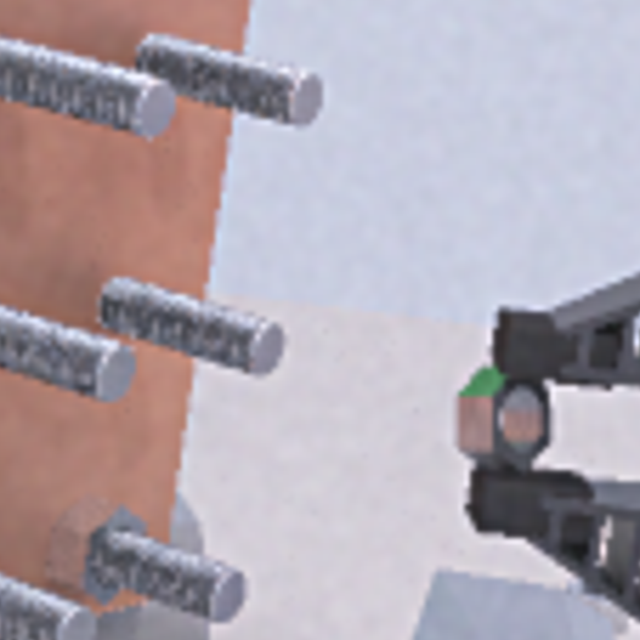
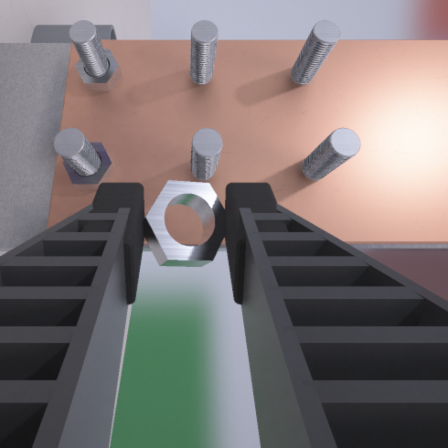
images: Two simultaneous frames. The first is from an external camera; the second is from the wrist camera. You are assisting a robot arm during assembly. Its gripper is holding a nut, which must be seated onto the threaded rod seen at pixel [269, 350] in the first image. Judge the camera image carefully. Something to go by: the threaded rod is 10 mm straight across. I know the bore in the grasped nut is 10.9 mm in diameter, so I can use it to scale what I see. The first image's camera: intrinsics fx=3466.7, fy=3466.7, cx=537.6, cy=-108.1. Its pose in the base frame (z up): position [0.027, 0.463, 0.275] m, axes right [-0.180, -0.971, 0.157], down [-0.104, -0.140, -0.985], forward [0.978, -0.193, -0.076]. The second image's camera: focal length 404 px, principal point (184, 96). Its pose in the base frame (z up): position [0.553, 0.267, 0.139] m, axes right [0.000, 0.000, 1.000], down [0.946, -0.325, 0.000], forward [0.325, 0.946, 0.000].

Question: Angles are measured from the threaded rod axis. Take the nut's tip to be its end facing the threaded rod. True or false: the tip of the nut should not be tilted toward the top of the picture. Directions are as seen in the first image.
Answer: False
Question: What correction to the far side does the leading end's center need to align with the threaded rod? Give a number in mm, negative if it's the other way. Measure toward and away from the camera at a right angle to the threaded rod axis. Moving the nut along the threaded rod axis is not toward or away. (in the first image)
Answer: -30.0
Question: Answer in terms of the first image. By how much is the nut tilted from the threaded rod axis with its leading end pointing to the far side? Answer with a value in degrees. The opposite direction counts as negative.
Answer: +11
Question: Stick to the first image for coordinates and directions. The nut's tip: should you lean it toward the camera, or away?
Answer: toward
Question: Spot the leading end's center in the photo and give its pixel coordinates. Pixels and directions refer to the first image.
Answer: (484, 418)
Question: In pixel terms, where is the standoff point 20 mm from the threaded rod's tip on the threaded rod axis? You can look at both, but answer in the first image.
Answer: (363, 378)
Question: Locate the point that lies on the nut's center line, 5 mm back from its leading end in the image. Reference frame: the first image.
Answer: (506, 418)
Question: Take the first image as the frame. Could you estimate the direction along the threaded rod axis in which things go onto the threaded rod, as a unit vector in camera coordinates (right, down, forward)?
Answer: [-0.83, -0.17, 0.52]
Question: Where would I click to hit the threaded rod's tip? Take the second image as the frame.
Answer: (207, 141)
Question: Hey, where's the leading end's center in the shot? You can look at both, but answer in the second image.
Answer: (179, 228)
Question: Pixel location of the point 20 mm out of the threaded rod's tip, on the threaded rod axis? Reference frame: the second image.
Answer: (211, 119)
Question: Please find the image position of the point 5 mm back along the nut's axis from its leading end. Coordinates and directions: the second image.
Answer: (185, 223)
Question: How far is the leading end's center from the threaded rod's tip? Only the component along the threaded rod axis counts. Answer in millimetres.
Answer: 27.3 mm
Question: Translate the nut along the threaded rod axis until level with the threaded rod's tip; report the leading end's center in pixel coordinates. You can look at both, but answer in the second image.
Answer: (180, 238)
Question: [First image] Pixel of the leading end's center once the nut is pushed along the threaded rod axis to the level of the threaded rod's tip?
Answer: (358, 380)
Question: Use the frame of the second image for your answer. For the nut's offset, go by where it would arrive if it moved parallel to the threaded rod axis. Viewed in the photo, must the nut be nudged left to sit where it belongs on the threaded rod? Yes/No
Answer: No
